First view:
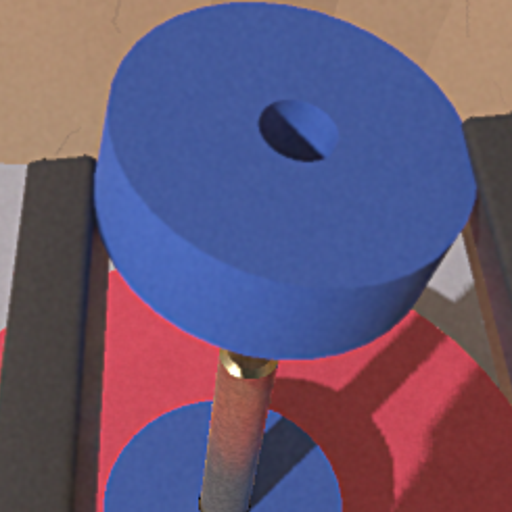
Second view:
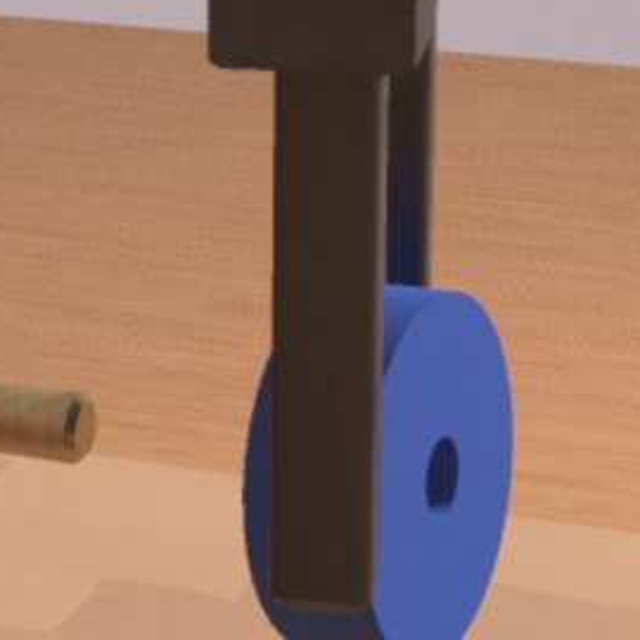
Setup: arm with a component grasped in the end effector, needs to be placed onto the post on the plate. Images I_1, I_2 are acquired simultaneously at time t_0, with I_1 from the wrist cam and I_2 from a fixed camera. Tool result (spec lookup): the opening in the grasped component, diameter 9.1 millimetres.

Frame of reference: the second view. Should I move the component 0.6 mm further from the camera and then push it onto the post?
No. That move goes the wrong way. Tilt the component's rear end 8° further from the camera, pivoting on its leading end. Shift the component 0.6 mm nearer to the camera. Then guide it straight on.
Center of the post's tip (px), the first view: (250, 349)
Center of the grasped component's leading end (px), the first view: (268, 209)
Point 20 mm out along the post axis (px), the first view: (265, 259)
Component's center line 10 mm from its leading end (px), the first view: (289, 155)
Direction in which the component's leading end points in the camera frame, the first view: [-0.26, 0.61, 0.74]
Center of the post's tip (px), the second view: (86, 429)
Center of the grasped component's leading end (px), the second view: (325, 462)
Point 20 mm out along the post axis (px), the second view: (245, 452)
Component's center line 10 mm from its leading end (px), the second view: (406, 472)
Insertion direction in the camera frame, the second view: [-0.92, -0.08, 0.38]
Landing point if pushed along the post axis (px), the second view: (88, 427)
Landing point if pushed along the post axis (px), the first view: (245, 349)
